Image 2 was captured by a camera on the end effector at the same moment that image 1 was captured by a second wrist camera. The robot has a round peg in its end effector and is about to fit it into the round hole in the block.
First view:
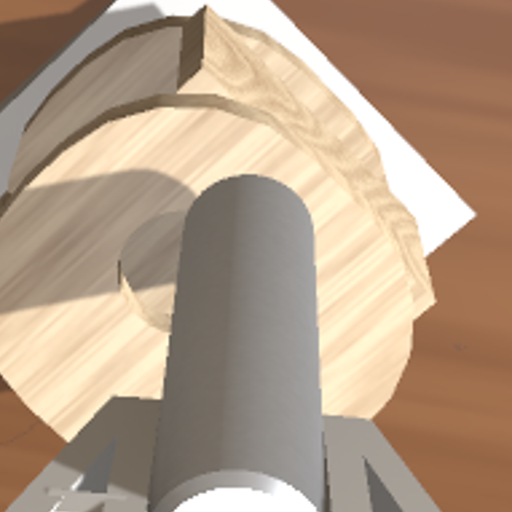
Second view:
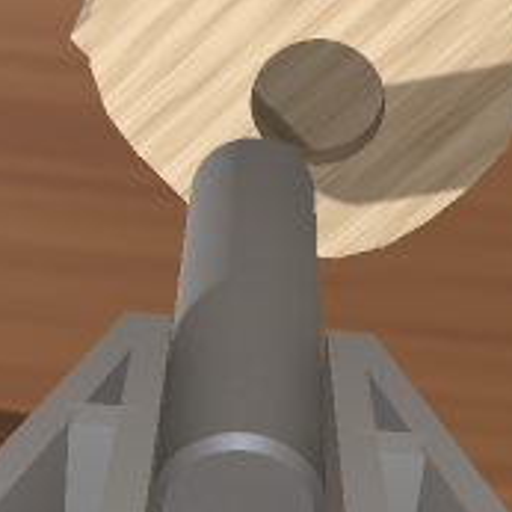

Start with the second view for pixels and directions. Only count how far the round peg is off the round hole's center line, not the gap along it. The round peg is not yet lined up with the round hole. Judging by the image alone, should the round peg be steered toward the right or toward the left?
Toward the right
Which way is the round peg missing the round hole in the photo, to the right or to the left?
It's missing it to the left.
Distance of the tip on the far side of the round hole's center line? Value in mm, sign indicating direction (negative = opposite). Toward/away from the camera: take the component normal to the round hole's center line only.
6.2
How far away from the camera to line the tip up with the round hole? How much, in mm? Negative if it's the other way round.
-6.2
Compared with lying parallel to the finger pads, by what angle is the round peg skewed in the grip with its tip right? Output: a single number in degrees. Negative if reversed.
0
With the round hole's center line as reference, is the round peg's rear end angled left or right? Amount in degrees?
right, 1°
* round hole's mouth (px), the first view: (185, 273)
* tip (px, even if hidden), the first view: (248, 232)
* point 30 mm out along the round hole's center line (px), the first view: (173, 452)
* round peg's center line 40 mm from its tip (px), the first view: (237, 491)
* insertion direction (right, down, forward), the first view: [0.03, -0.45, 0.89]
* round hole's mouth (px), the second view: (317, 103)
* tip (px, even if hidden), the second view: (252, 191)
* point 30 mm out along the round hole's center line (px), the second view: (315, 257)
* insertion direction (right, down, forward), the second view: [0.07, -0.44, 0.89]
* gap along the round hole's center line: 5.3 mm
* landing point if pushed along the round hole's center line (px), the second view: (255, 167)
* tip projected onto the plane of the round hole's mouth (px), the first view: (248, 207)
